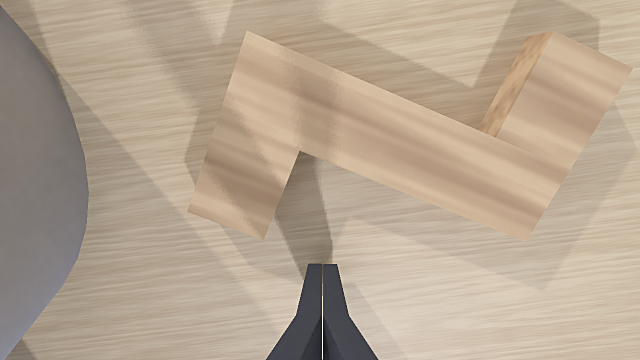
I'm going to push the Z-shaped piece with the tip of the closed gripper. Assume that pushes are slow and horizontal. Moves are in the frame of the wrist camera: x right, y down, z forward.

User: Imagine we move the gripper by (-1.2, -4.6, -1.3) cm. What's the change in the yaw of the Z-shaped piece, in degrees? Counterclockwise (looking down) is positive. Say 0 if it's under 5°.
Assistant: -17

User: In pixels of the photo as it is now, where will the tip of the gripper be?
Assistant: (282, 139)

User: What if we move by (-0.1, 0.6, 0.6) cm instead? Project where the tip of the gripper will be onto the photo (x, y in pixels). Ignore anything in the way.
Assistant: (320, 295)

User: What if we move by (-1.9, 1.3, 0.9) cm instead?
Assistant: (268, 315)
